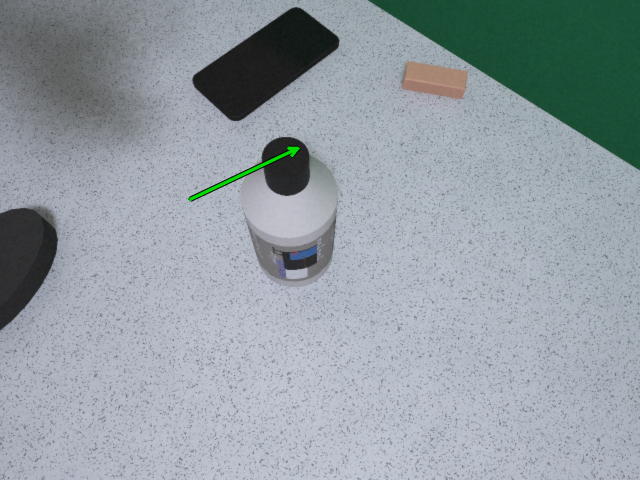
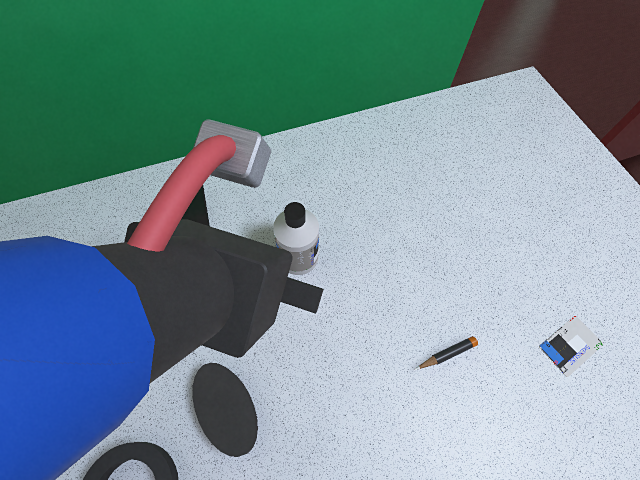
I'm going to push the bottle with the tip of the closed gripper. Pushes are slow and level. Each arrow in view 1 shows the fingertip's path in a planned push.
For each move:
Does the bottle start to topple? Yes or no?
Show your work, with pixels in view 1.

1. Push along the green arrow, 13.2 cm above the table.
Center of mass: (292, 220)
Path: (190, 199) to (297, 148)
The push is 13.2 cm up, and the edge of the base is 3.3 cm past the center of mass.
Tipping takes table friction over about 0.2, and most tables have more.
Answer: Yes
